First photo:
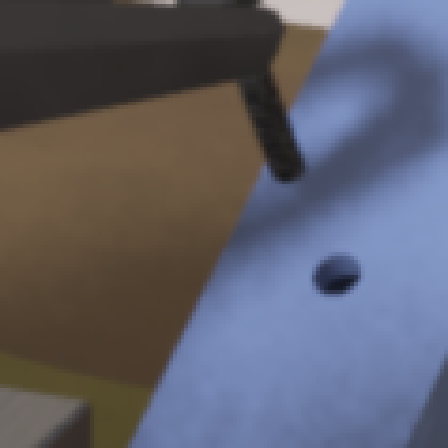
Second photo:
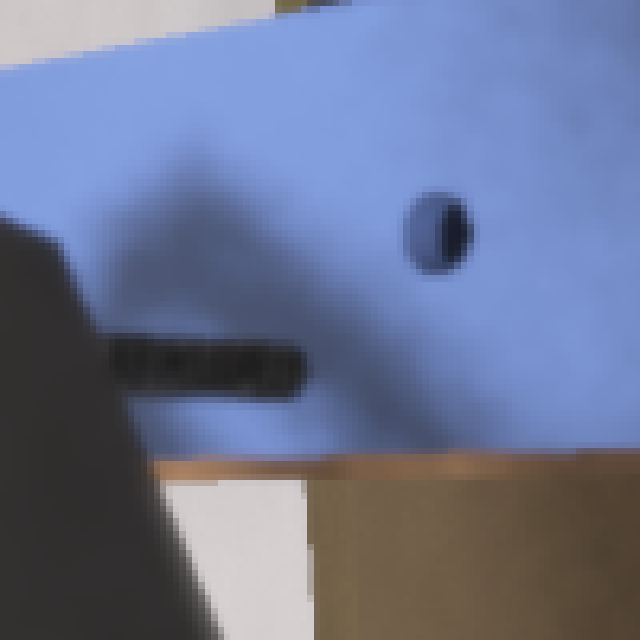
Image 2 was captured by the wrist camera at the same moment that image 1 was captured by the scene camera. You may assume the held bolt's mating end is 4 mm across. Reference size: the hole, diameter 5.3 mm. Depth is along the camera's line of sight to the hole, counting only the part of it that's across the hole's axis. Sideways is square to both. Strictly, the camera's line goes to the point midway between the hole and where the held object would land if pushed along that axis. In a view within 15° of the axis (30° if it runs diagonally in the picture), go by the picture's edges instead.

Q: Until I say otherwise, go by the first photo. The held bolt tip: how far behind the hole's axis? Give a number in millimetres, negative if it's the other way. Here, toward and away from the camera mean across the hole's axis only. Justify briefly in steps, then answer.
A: The first photo: tip at (288, 170), hole at (337, 275)
The second photo: tip at (288, 372), hole at (437, 233)
Let g be the gap along the axis, d the offset away from the first photo's camera, and s the offset to the right in the first photo
s ≈ 0.2 mm
In the first photo it looks 12.2 mm out along the axis: 0.61 g + 0.79 d = 12.2
In the second photo it looks 9.4 mm across the axis (down is positive): 0.79 d - 0.61 s = 9.4
Solving: g = 4.4 mm, d = 12.1 mm
Final answer: 12.1
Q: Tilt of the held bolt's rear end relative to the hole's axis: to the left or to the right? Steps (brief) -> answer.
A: Tip at (288, 170)
10 mm back along its center line: (266, 111)
If it were straight, that would be at (261, 115)
The difference has a component of 6.0 px to the right
At about 9.62 px/mm, that's 6.0 / 9.62 = 0.6 mm
Its rear end leans asin(0.6 / 10) = 3° that way, so its tip points to the left
Final answer: right
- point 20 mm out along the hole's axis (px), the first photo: (284, 166)
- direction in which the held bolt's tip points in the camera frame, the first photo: [0.22, 0.56, 0.80]
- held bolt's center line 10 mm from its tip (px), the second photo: (177, 367)
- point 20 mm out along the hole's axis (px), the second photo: (230, 220)
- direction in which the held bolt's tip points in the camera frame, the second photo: [0.77, 0.07, 0.64]
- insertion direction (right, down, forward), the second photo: [0.73, 0.05, 0.69]
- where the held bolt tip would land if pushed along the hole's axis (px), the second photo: (330, 372)
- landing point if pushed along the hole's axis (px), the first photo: (300, 193)
